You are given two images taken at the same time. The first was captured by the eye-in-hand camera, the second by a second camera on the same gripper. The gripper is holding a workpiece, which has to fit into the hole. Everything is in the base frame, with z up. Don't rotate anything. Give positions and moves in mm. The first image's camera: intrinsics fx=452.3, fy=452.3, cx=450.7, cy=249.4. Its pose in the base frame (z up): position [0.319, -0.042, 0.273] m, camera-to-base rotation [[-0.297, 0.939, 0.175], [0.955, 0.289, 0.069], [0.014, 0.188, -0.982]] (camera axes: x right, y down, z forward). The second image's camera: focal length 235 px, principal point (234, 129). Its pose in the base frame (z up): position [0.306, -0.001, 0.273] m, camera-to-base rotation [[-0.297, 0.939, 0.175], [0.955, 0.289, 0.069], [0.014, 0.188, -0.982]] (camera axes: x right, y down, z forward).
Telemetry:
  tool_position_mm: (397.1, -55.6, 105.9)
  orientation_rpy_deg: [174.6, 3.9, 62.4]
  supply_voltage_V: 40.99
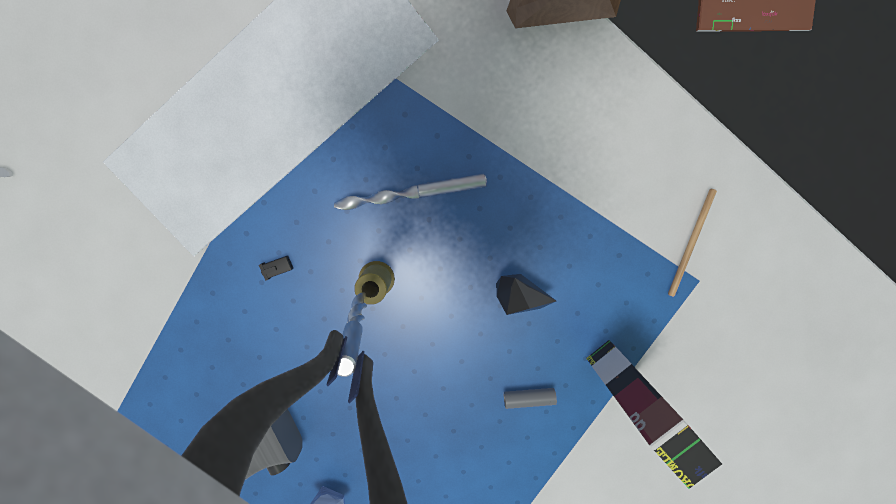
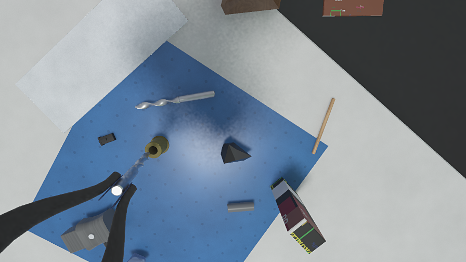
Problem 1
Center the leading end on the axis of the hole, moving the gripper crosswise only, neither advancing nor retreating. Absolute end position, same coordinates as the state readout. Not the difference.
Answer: (392.5, -52.5, 105.9)
